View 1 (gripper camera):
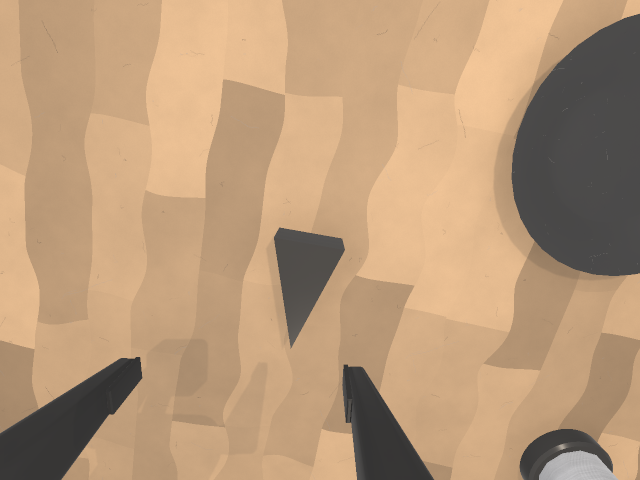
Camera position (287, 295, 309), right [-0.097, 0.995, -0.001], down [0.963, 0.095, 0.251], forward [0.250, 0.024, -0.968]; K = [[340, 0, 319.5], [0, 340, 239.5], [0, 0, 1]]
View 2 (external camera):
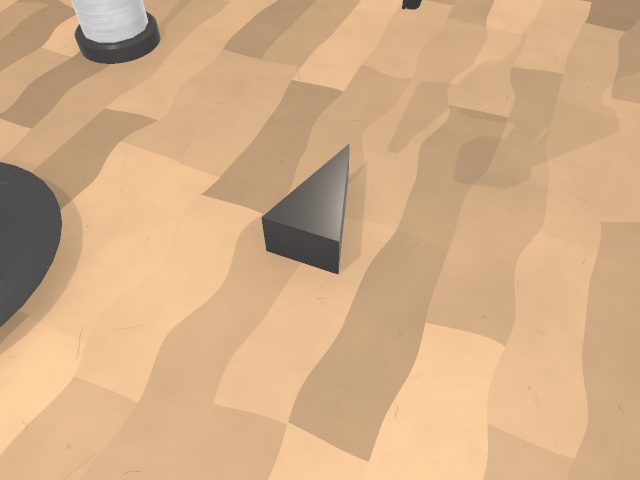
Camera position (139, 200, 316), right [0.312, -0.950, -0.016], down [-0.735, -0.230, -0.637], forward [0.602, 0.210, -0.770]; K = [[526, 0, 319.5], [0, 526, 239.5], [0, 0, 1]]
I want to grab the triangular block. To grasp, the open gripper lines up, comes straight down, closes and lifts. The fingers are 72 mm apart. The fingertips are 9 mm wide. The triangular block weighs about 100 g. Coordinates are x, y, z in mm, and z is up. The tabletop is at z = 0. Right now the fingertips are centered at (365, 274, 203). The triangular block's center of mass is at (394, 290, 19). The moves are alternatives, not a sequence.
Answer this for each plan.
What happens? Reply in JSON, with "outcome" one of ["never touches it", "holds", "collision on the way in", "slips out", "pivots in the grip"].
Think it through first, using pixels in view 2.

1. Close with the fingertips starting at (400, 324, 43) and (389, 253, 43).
Open fingertips: (277, 177) and (366, 208)
Their height above the table: 43 mm
Way in: clear.
Between the pads: nothing. They close 4 mm short of it.
Answer: {"outcome": "never touches it"}

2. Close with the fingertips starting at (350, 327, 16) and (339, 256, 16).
Open fingertips: (252, 250) and (341, 286)
Their height above the table: 16 mm
Way in: clear.
Between the pads: nothing. They close 9 mm to the side of it.
Answer: {"outcome": "never touches it"}
